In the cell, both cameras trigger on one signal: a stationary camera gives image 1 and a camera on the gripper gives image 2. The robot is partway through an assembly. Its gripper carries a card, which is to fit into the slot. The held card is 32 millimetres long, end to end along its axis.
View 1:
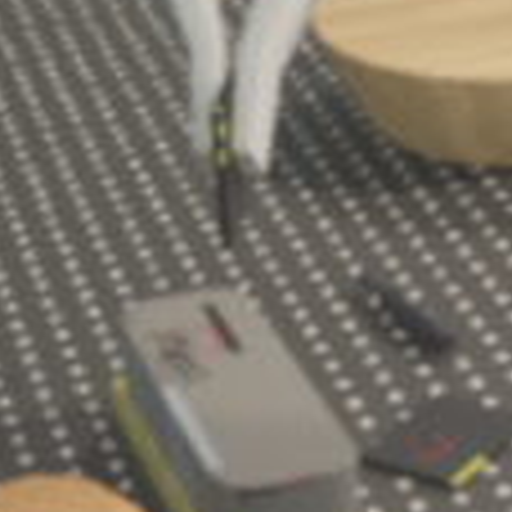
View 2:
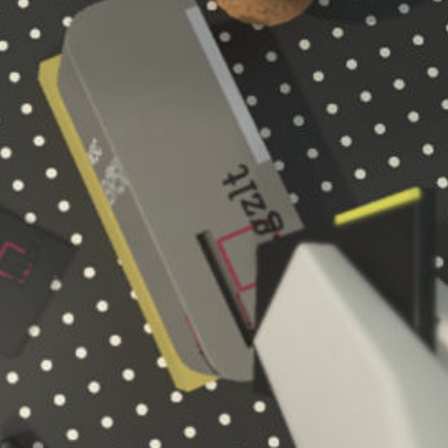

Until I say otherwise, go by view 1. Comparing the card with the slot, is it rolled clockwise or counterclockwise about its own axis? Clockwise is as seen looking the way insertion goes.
Clockwise
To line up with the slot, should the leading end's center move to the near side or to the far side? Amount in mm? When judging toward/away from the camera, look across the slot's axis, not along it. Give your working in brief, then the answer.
View 1: leading end at (236, 227), slot at (221, 327)
View 2: leading end at (260, 318), slot at (228, 288)
Let g be the gap along the axis, d the offset away from view 1's camera, and s the offset to the right in view 1
s ≈ 4.7 mm
In view 1 it looks 20.6 mm out along the axis: 0.89 g + 0.45 d = 20.6
In view 2 it looks 5.9 mm across the axis (down is positive): 1.0 d - 0.06 s = 5.9
Solving: g = 20.0 mm, d = 6.2 mm
=> Near side, 6.2 mm
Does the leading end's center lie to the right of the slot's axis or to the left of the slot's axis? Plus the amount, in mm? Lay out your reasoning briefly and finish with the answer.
Leading end at (236, 227), slot at (221, 327)
Gap along the axis ≈ 20.0 mm
Pushed straight in, it lands at (242, 312)
Its miss has a component of 22.3 px right
Scale that way ≈ 4.71 px/mm
Offset = 22.3 / 4.71 = 4.7 mm
=> Right, 4.7 mm
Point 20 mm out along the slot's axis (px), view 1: (214, 241)
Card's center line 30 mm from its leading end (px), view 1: (225, 97)
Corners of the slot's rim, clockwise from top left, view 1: (198, 304), (212, 301), (245, 351), (231, 354)
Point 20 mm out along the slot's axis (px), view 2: (282, 276)
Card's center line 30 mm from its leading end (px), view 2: (410, 308)
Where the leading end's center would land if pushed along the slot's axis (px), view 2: (210, 321)
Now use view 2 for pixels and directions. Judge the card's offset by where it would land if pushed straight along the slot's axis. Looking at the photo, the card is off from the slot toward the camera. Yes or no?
Yes
